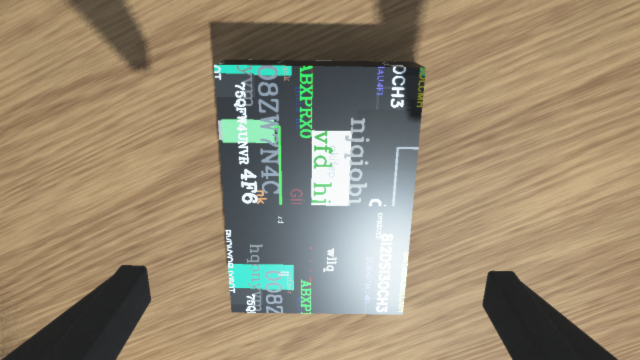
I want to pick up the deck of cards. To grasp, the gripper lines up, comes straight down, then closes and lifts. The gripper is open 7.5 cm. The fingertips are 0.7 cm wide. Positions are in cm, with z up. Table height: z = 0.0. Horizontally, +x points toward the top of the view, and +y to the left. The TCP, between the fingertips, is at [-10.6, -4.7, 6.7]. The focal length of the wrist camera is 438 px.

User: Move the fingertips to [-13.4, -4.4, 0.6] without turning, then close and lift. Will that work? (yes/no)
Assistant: yes

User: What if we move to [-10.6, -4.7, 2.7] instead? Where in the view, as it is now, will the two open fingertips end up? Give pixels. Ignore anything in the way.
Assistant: [196, 210] and [439, 214]
